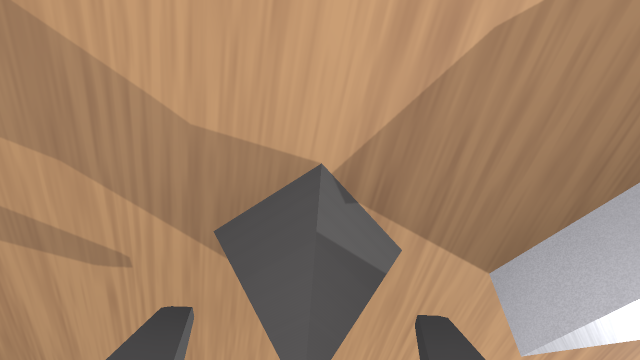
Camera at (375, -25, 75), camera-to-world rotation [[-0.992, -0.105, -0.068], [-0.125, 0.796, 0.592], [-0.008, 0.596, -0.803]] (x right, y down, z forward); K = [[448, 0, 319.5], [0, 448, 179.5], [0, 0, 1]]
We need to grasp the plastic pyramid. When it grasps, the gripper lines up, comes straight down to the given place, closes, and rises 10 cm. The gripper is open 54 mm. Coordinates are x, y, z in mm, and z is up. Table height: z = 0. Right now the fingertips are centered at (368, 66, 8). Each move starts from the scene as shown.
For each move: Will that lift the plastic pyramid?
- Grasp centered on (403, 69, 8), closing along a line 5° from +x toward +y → No.
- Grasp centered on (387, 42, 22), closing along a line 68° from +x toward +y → No.
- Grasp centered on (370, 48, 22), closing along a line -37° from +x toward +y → Yes.
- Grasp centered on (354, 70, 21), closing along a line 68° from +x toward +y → No.
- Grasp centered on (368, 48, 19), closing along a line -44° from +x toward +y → Yes.
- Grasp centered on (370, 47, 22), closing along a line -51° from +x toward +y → Yes.
